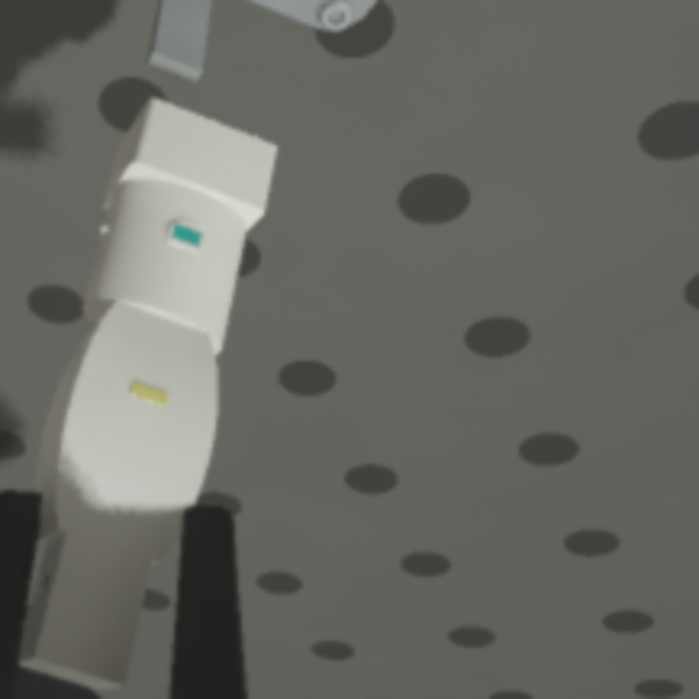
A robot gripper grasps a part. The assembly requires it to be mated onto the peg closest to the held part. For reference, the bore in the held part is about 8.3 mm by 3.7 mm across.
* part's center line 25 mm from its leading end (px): [158, 301]
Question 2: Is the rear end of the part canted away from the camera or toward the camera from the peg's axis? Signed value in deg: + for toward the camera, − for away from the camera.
-16.0
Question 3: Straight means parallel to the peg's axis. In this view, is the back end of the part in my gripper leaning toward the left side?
Yes
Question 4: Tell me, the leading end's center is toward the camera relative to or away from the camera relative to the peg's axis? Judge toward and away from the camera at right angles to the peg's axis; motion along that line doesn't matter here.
away
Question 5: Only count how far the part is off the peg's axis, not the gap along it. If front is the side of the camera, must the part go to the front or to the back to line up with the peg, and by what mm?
To the front, 3.3 mm.
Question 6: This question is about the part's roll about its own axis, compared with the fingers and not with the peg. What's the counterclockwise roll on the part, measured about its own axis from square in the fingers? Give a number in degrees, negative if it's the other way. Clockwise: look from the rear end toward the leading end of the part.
-21.8
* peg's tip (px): [173, 69]
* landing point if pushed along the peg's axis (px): [203, 91]
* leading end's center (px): [196, 145]
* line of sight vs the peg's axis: 36.1°
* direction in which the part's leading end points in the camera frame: [0.25, -0.85, 0.46]
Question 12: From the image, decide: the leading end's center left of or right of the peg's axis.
right
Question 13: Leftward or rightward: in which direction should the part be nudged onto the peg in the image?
Leftward
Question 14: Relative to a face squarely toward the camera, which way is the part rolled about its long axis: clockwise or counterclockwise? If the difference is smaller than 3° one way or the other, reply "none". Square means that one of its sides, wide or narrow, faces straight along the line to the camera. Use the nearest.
clockwise
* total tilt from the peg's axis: 16.7°
